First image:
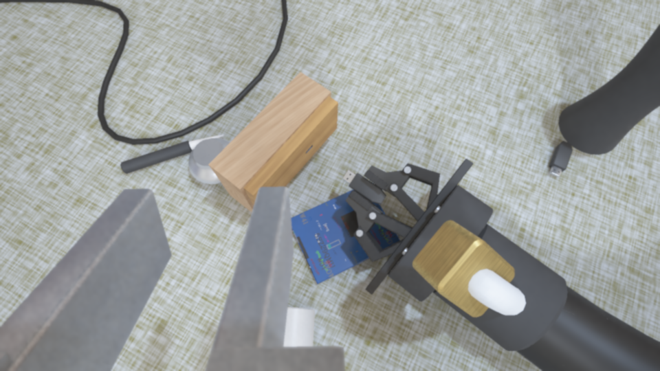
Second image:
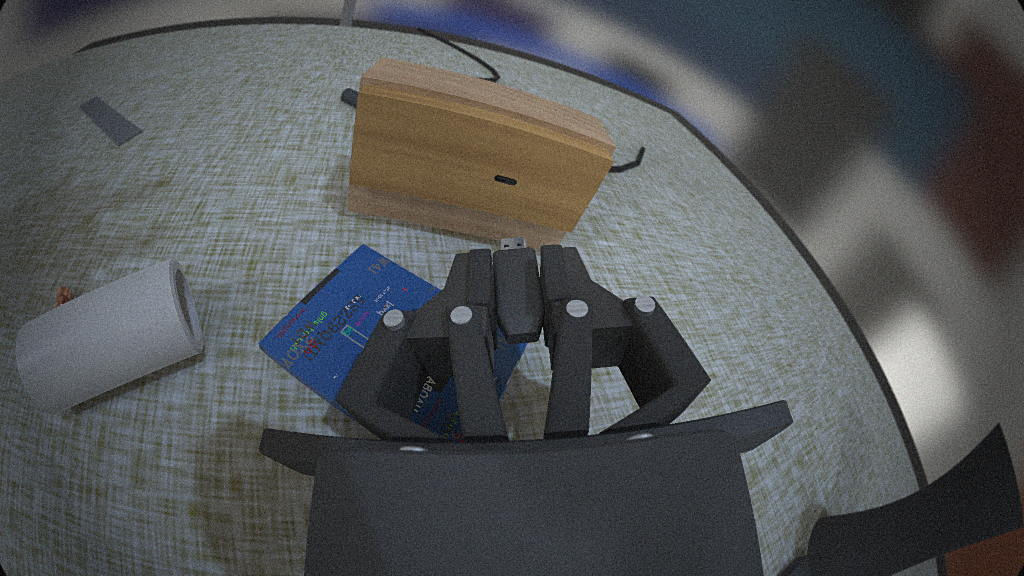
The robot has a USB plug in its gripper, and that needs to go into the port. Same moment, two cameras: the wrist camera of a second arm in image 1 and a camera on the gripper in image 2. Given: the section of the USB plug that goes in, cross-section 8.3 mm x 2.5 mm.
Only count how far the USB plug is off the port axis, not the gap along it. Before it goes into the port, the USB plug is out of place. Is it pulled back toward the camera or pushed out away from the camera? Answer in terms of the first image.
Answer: Pulled back
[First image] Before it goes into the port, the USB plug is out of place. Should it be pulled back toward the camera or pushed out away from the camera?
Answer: Pushed out
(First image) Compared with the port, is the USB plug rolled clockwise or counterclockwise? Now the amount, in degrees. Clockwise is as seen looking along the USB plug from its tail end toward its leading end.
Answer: Counterclockwise, 22°
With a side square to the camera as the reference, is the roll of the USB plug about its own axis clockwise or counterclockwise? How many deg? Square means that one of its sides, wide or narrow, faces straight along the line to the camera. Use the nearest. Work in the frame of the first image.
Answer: Can't tell exactly from this view: probably between 23° clockwise and 18° counterclockwise. I'd look again from closer, or from another side.
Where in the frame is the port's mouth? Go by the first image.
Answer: (309, 149)
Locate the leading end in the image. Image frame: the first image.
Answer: (345, 174)
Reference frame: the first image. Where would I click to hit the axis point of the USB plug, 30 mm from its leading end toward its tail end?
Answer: (379, 197)
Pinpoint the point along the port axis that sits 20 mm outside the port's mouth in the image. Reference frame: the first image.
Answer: (330, 164)
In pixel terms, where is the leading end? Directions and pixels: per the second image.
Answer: (512, 240)
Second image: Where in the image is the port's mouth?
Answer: (505, 180)
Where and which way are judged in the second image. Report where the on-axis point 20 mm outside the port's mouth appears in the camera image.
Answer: (508, 213)
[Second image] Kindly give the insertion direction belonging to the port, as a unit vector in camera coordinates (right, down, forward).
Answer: [-0.06, -0.76, 0.65]
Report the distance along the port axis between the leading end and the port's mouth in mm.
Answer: 34.1 mm
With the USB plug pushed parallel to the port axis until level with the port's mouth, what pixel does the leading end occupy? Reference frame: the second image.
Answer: (506, 178)
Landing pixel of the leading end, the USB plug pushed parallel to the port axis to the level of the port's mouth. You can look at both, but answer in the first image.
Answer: (309, 148)
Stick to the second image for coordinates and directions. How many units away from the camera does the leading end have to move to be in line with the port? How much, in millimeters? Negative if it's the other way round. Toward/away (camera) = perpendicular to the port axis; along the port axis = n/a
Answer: 0.8
